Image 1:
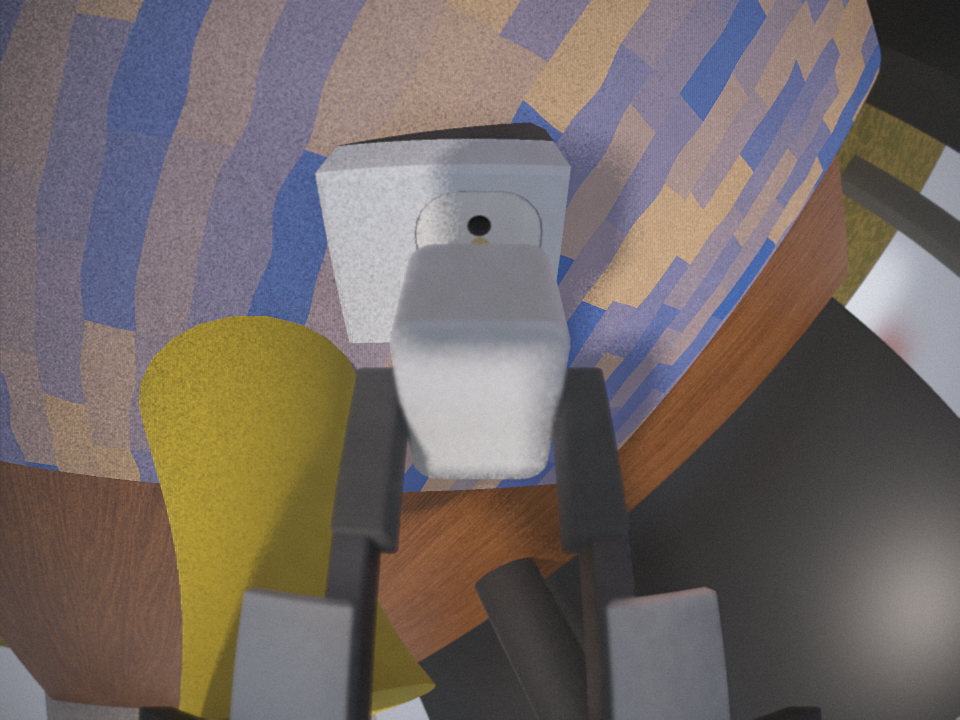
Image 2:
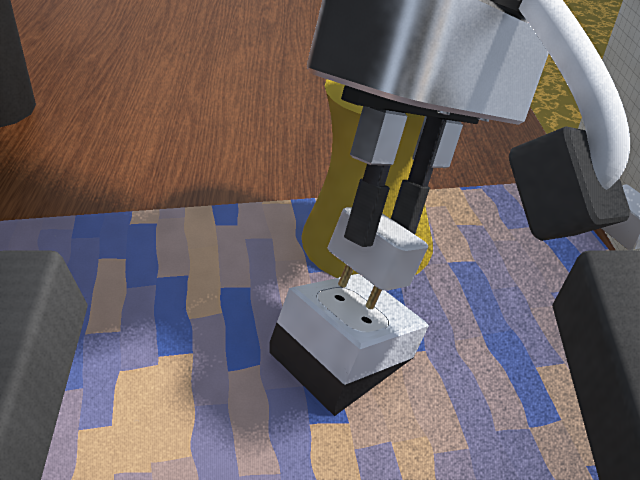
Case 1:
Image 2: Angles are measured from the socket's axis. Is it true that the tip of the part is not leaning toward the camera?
No
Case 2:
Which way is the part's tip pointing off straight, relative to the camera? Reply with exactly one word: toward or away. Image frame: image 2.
toward
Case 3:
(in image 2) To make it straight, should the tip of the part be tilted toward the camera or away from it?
The tip should be tilted 2° away from the camera.
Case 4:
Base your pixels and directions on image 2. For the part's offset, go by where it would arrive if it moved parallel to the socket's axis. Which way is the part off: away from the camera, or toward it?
away
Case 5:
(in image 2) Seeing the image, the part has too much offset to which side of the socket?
The left
